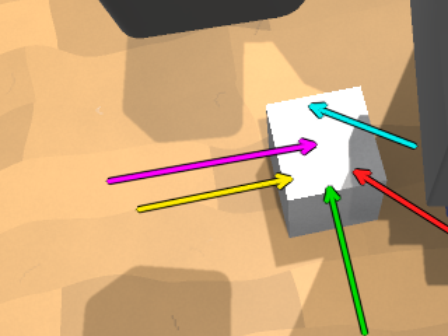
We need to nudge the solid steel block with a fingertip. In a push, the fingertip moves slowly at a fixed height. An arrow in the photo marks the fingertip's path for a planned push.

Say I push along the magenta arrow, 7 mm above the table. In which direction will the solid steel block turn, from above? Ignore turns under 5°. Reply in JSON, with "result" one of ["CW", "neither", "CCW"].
{"result": "CW"}
